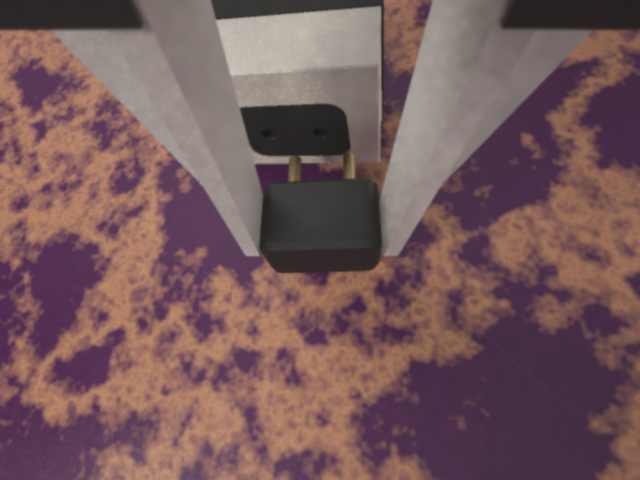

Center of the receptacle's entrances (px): (294, 133)
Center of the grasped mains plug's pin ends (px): (322, 156)
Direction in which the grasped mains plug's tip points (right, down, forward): [0.00, -0.91, 0.41]
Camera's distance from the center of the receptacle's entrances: 13.7 cm
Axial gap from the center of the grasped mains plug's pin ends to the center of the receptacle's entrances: 8 mm
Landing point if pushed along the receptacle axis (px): (323, 136)
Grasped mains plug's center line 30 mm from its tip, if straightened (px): (315, 237)

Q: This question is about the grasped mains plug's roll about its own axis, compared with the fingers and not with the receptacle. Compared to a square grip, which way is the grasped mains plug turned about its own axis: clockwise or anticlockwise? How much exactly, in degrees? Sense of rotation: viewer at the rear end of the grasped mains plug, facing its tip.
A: Anticlockwise, 5 deg

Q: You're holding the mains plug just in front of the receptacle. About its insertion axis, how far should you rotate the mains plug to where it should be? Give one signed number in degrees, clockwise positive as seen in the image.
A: -4°

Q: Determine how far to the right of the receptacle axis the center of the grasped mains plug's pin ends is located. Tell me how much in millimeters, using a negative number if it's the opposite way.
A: 10

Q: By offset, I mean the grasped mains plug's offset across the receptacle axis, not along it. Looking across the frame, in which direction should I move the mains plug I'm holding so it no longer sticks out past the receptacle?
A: To the left.

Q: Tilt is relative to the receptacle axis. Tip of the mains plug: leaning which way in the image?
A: Left

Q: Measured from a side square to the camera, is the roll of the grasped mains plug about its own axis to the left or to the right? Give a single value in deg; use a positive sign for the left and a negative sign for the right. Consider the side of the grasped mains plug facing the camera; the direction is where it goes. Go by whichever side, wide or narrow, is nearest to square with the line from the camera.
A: 5

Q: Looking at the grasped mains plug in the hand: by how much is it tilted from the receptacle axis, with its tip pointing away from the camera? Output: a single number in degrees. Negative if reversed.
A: 6

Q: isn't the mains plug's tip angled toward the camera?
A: no
